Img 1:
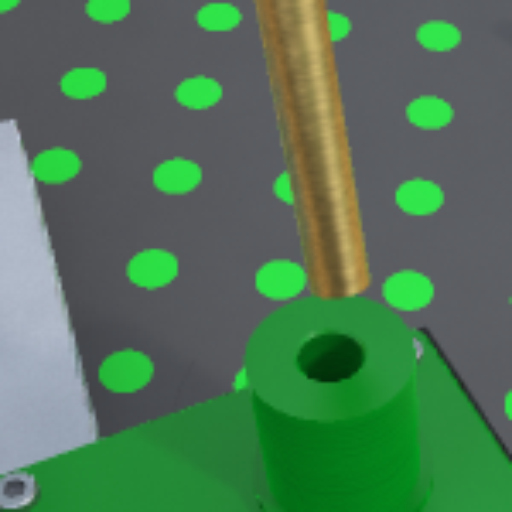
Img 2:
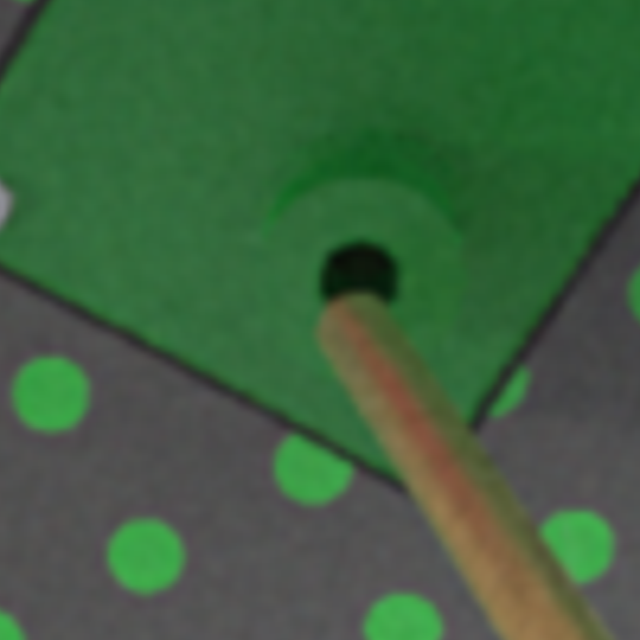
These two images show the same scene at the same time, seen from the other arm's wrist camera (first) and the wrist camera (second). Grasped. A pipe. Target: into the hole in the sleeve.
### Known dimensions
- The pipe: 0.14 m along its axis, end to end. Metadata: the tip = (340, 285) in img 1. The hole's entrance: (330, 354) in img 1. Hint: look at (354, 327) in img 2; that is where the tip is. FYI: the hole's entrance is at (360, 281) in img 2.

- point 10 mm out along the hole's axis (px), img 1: (323, 299)
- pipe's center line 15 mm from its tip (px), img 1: (319, 166)
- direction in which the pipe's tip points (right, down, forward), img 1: [0.11, 0.83, 0.54]
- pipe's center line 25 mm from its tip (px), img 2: (429, 443)
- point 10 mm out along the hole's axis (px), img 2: (359, 300)
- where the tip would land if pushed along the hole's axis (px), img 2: (354, 307)
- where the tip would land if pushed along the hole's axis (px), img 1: (346, 342)

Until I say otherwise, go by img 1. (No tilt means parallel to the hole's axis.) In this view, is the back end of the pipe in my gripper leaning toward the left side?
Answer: Yes

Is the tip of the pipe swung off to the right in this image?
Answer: Yes.

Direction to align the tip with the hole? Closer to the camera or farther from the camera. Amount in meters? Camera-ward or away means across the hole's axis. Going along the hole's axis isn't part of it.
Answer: 0.002 m closer

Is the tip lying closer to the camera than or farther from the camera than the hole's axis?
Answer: farther

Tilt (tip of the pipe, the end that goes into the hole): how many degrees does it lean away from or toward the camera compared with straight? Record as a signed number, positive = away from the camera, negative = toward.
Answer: -21°

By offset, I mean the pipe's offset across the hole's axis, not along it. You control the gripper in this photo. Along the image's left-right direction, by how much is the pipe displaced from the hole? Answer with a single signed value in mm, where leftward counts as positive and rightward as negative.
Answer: -2 mm

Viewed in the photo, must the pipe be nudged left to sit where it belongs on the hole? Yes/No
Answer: Yes
